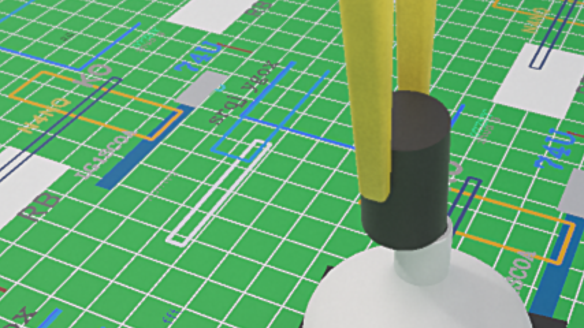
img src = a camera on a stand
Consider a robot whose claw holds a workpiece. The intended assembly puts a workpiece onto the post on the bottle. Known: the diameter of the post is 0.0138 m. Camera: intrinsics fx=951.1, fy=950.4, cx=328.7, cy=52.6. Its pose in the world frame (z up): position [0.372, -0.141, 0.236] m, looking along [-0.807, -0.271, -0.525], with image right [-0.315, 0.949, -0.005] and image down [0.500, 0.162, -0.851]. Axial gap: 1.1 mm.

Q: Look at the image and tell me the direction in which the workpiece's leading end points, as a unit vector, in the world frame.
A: [-0.09, 0.01, -1.00]
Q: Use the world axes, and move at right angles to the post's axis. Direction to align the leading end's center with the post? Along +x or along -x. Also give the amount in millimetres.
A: -x, 1 mm
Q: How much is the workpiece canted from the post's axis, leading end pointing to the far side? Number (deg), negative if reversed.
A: +5
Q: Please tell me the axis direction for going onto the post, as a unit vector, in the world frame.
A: [0.00, 0.00, -1.00]
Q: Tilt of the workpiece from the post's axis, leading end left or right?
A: right
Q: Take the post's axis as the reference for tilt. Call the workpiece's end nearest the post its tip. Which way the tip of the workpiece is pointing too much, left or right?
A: It points too much to the right.
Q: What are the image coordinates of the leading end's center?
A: [403, 219]
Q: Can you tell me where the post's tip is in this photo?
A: [424, 224]
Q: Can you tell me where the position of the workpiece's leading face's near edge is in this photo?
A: [401, 251]
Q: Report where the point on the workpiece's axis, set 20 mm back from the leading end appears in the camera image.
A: [404, 158]
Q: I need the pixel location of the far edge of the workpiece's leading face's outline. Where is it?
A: [405, 188]
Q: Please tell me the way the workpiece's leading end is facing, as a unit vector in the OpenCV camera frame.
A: [0.04, 0.80, 0.60]
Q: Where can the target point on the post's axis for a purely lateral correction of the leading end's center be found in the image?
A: [424, 220]
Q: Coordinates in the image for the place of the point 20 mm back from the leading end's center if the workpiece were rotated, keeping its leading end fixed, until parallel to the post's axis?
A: [407, 153]
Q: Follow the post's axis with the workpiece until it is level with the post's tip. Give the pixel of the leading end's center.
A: [403, 222]
